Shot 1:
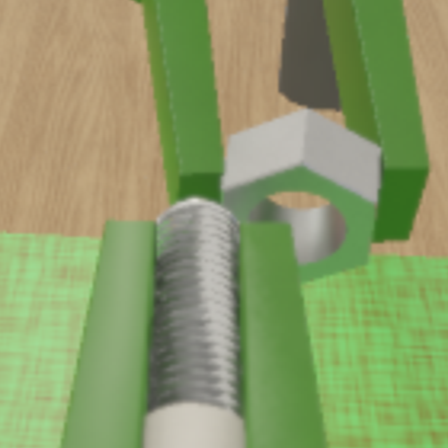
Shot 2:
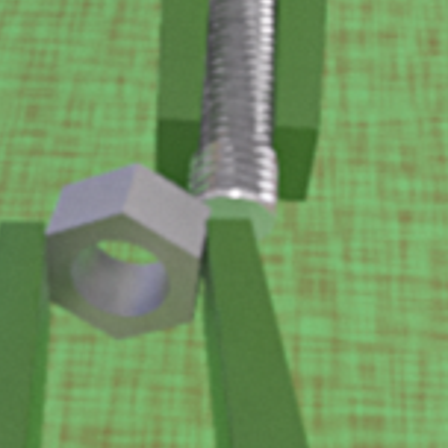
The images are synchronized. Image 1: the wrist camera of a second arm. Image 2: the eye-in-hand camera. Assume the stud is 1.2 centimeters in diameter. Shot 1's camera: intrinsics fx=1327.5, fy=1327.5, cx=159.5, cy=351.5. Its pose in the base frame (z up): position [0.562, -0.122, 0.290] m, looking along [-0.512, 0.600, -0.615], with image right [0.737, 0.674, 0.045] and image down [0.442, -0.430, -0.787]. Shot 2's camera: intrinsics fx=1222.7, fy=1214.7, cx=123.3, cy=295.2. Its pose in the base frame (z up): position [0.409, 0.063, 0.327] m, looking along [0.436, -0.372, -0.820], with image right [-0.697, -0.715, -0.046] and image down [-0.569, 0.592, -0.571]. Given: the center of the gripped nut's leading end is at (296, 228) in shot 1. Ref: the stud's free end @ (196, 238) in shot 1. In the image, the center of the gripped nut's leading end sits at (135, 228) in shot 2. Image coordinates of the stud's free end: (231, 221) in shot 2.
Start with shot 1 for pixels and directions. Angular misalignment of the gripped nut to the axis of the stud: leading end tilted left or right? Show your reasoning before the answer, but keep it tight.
Leading end at (296, 228)
10 mm back along its center line: (301, 175)
If it were straight, that would be at (292, 187)
The difference has a component of 9.1 px right
At about 7.65 px/mm, that's 9.1 / 7.65 = 1.2 mm
Its rear end leans asin(1.2 / 10) = 7° that way, so its leading end points left
Final answer: left
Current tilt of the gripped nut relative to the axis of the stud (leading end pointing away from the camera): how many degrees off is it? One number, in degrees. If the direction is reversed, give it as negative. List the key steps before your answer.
Leading end at (296, 228)
10 mm back along its center line: (301, 175)
If it were straight, that would be at (292, 187)
The difference has a component of 13.3 px towards the camera
At about 6.61 px/mm, that's 13.3 / 6.61 = 2.0 mm
Its rear end leans asin(2.0 / 10) = 12° that way, so its leading end points away from the camera
Final answer: 12
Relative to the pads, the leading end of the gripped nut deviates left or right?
left
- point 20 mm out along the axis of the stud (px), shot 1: (198, 158)
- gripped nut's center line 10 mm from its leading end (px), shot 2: (120, 278)
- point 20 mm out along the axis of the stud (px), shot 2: (224, 348)
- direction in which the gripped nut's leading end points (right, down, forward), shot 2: [0.19, -0.67, 0.72]
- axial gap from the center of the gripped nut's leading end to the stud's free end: 2.4 mm
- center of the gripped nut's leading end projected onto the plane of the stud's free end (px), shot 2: (136, 214)
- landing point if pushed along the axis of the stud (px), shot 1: (297, 239)
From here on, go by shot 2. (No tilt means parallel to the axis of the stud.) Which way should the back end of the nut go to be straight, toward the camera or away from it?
Away from the camera, by 12°.
